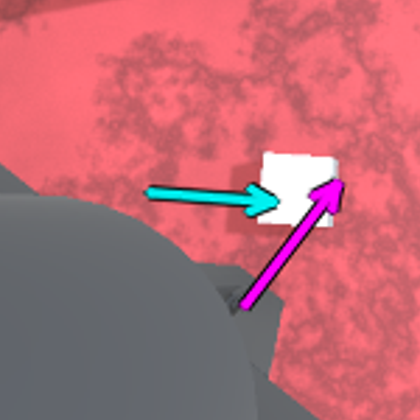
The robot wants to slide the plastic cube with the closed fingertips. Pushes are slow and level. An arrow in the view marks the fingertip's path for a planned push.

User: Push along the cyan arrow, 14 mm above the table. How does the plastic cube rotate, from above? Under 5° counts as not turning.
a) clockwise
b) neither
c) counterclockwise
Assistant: c
